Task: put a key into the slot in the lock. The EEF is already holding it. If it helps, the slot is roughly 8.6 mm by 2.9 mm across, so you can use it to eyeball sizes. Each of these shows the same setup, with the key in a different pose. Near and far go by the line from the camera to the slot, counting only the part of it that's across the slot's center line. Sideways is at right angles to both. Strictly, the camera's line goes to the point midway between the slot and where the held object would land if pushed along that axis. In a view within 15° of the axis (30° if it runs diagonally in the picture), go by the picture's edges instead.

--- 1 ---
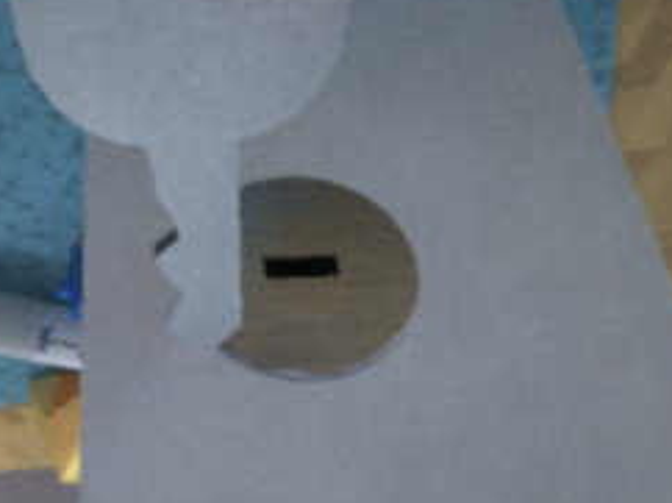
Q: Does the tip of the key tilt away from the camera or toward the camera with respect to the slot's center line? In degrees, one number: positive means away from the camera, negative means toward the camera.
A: -19
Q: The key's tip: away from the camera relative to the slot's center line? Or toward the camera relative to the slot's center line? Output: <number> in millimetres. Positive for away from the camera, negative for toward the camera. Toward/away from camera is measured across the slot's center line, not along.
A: -13.0

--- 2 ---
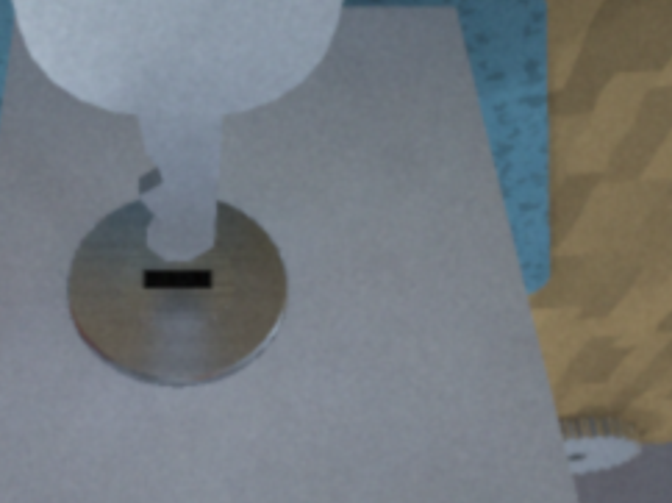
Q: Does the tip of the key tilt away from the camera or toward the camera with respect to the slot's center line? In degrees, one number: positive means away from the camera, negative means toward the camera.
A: 0
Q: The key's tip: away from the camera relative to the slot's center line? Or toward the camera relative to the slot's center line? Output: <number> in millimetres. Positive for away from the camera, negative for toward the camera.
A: 0.0

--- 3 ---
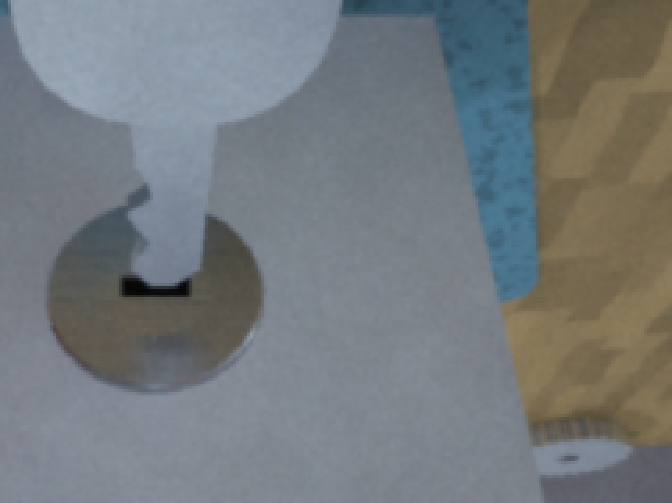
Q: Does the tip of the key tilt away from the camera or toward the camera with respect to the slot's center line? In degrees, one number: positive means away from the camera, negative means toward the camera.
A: -5
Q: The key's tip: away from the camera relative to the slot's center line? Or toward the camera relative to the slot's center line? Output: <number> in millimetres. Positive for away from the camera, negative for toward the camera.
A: -3.7

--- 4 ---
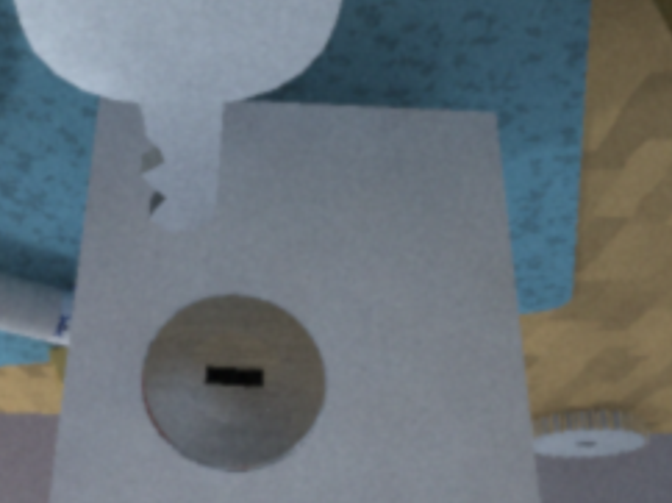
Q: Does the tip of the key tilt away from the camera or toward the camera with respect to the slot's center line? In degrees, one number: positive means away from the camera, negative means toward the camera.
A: 0
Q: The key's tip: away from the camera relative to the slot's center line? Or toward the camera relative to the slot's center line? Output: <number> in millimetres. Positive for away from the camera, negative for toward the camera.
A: +8.9

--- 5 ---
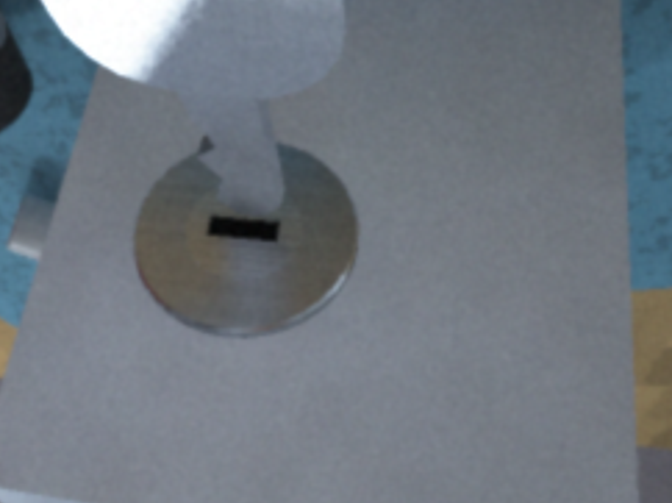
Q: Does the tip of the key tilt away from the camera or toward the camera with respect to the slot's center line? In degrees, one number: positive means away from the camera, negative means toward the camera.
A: +5
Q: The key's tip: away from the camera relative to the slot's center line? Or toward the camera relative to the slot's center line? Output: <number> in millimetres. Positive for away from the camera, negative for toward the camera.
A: +1.4

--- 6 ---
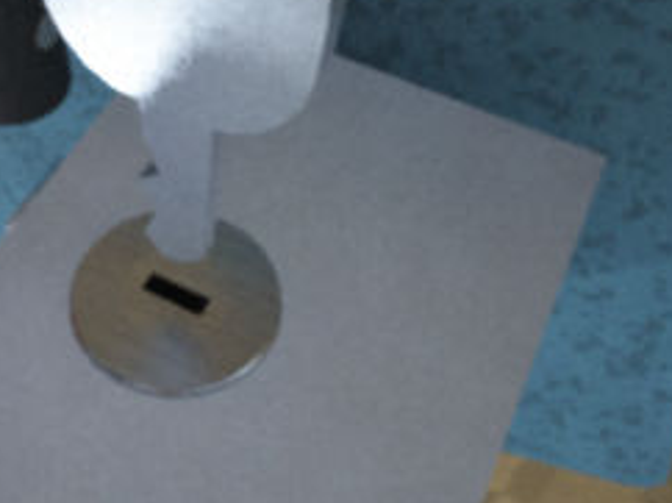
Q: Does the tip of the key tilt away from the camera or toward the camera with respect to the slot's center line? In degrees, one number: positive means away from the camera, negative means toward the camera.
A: 0
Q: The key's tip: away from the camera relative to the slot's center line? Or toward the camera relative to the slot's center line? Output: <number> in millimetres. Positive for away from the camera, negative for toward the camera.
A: 0.0

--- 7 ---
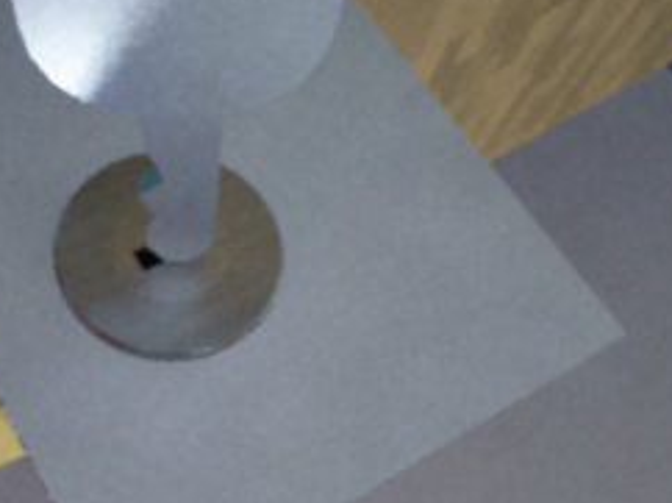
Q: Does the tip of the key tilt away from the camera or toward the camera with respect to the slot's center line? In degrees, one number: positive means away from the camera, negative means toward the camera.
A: -6
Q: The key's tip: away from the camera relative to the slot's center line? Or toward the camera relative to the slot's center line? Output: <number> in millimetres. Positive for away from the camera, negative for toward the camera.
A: -1.0

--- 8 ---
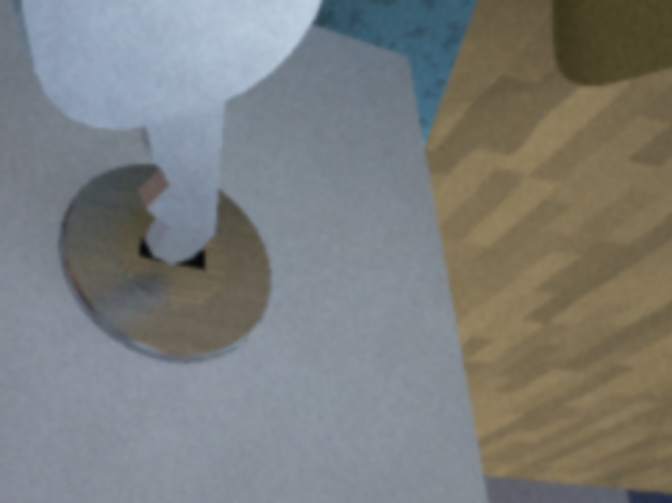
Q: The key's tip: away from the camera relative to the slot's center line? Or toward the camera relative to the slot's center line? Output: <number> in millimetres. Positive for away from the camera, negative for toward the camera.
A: -2.3
